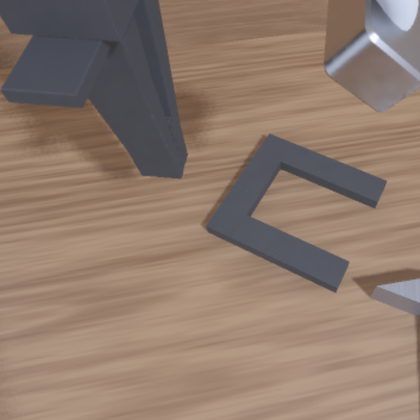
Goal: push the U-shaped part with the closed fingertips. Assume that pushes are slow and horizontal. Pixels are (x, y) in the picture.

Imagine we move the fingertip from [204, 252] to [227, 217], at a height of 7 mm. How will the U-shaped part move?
It slides, and turns clockwise by about 10° (seen from above).

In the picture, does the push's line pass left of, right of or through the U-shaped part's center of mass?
Left of it

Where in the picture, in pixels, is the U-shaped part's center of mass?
[289, 201]

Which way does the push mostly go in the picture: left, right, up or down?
up
